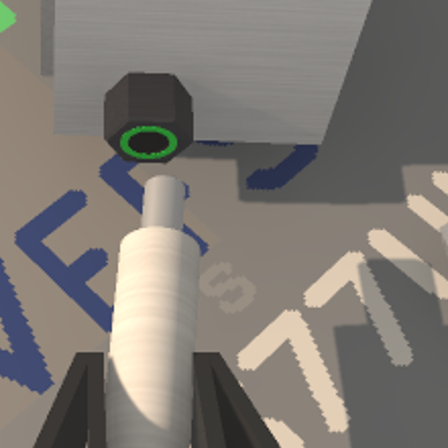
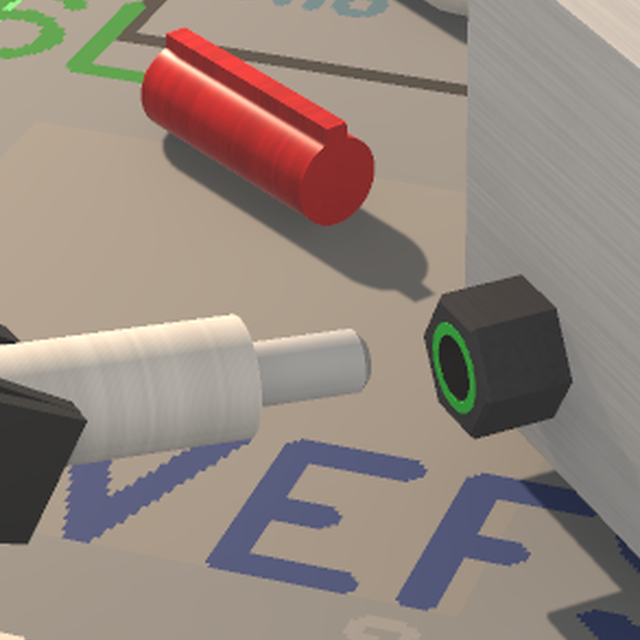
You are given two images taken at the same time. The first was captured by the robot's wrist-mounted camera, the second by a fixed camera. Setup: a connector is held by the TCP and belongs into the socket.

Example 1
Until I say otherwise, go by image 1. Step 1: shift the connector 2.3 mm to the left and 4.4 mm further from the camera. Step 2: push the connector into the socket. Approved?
Not yet. Swing the connector's tail end 4.1° to the right and 4.5° further from the camera, pivoting on its tip. Then make that move, and push it straight in.
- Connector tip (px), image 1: (165, 183)
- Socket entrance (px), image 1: (148, 142)
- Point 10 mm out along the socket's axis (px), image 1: (148, 201)
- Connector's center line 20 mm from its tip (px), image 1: (155, 309)
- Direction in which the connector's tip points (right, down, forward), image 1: [0.10, -0.79, 0.61]
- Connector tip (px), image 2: (363, 359)
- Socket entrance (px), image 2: (454, 368)
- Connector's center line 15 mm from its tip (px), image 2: (195, 383)
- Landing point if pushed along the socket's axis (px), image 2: (464, 333)
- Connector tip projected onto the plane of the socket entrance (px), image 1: (164, 125)
